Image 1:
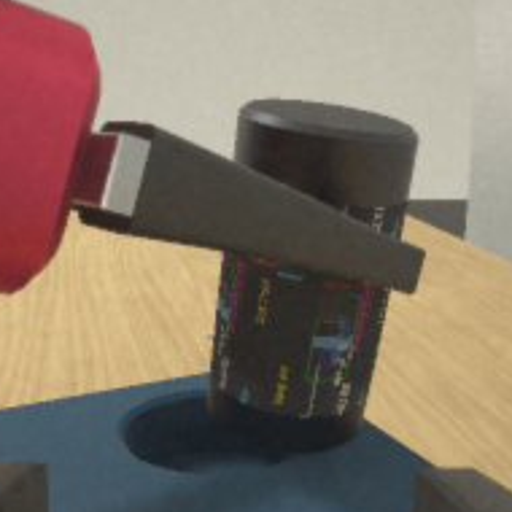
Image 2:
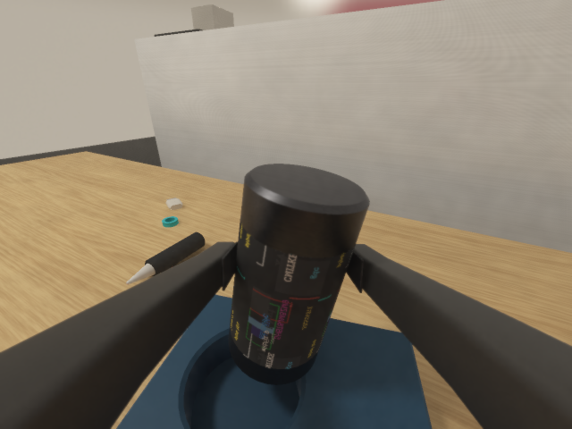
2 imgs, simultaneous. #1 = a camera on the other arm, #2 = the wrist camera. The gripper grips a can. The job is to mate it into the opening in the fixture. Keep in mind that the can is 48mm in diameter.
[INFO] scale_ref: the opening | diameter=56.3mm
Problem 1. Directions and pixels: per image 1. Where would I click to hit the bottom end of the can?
[283, 413]
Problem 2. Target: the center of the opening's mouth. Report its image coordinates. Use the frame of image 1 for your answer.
[214, 426]
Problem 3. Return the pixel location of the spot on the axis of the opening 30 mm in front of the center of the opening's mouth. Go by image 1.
[213, 334]
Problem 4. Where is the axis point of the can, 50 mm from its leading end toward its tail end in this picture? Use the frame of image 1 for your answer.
[308, 259]
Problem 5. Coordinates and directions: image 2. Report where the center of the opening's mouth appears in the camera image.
[244, 376]
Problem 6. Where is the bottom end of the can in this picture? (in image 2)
[273, 339]
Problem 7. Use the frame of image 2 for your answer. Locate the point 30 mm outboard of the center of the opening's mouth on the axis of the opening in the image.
[240, 334]
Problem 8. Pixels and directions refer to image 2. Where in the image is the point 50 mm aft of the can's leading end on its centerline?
[289, 266]
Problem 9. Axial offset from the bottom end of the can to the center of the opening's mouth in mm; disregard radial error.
4.5 mm
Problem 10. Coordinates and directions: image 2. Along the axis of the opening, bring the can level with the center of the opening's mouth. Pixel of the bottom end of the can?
[273, 345]
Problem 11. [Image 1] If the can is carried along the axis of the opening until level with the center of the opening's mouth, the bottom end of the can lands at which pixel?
[283, 426]
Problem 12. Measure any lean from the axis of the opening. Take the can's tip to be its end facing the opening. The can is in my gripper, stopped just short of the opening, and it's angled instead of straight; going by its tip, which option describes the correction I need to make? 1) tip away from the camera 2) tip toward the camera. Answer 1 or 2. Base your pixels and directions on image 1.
2
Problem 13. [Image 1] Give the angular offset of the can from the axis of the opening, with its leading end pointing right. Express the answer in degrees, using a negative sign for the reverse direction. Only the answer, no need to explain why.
-6
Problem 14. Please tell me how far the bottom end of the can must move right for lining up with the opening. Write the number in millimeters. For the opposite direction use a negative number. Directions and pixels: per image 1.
-21.3
